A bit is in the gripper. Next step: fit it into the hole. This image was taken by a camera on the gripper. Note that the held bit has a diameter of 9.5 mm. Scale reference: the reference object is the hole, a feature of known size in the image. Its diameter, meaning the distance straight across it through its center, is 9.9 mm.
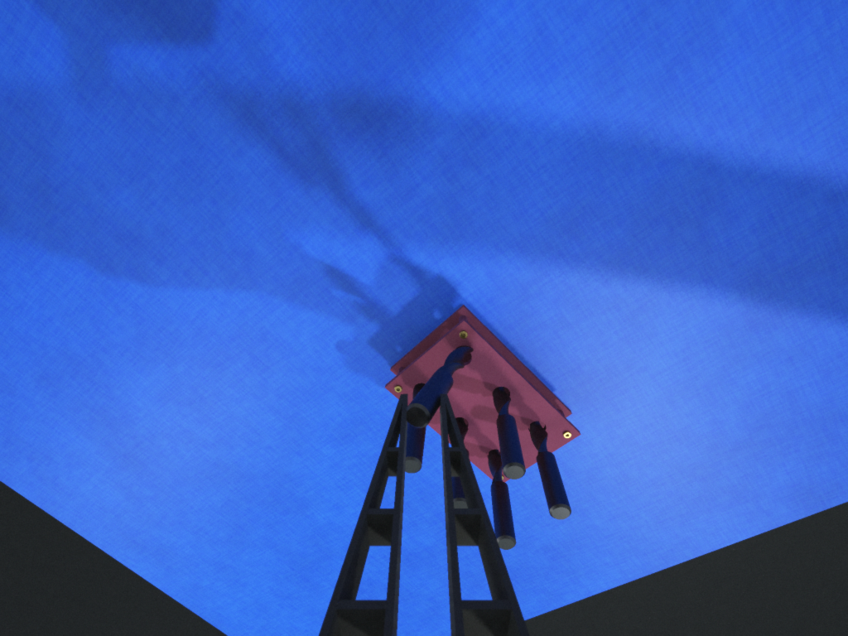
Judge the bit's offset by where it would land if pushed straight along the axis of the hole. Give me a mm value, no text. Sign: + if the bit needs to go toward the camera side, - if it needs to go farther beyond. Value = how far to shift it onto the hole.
-5.6

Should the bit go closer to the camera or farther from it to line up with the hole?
Farther

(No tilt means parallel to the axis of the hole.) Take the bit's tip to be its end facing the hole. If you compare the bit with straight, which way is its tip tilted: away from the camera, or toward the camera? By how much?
Away from the camera, 10 degrees

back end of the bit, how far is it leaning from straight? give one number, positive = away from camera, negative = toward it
-10°

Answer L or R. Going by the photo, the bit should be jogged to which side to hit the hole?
L

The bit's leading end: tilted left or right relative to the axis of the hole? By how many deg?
13 degrees right

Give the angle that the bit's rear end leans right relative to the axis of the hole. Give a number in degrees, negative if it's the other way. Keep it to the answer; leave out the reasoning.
-13

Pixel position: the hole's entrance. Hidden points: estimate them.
(462, 357)

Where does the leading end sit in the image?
(464, 349)

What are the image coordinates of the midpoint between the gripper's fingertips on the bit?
(424, 402)

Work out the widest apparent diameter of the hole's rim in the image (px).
19

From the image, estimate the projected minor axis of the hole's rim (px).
16

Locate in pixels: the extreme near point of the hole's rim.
(462, 349)

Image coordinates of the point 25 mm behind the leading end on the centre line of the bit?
(452, 366)

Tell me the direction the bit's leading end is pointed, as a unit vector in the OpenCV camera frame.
[0.31, -0.23, 0.92]

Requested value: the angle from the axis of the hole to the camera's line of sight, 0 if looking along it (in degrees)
29

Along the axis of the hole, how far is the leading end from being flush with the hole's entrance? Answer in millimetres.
1.3 mm

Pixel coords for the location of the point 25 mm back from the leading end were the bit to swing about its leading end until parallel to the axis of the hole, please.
(465, 375)

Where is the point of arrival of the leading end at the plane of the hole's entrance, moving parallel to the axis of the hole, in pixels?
(464, 348)

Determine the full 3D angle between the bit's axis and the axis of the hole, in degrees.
17
